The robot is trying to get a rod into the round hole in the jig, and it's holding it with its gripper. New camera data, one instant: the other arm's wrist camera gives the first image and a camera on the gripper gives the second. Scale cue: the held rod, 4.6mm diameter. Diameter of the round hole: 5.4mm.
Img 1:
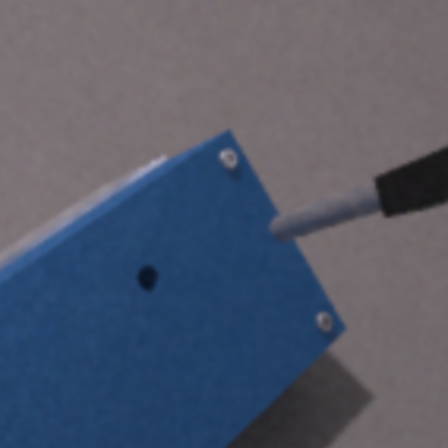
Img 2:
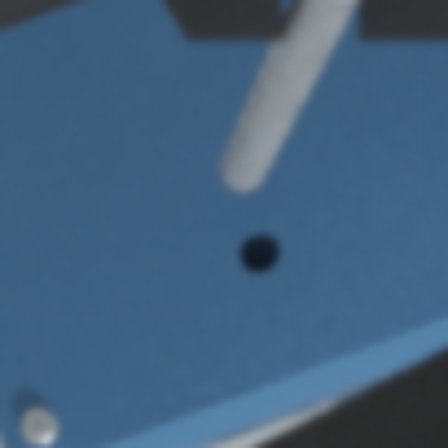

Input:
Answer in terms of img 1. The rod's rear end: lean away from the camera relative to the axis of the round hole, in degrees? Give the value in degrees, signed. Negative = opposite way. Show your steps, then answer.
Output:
Leading end at (280, 229)
20 mm back along its center line: (343, 207)
If it were straight, that would be at (360, 202)
The difference has a component of 16.2 px closer to the camera
At about 4.51 px/mm, that's 16.2 / 4.51 = 3.6 mm
Its rear end leans asin(3.6 / 20) = 10° that way, so its leading end points farther from the camera
Answer: -10
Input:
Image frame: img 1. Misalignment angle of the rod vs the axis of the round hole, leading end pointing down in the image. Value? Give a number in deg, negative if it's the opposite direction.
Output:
0
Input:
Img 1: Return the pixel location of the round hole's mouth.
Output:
(149, 278)
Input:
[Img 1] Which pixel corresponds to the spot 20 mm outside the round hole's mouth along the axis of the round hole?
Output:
(204, 260)
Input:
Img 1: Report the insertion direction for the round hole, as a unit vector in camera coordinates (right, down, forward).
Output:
[-0.56, 0.22, 0.80]
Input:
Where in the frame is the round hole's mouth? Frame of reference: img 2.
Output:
(258, 251)
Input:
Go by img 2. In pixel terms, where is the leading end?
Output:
(241, 170)
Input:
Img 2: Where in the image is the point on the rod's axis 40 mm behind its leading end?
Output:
(307, 33)
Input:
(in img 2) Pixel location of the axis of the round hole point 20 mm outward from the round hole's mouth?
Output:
(252, 213)
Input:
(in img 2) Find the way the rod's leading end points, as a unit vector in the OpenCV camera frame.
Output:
[-0.18, 0.02, 0.98]
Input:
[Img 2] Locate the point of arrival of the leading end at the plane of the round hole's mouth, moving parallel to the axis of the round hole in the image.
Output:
(256, 260)
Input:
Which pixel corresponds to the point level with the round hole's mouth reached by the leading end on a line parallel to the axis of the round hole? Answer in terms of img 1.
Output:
(149, 273)
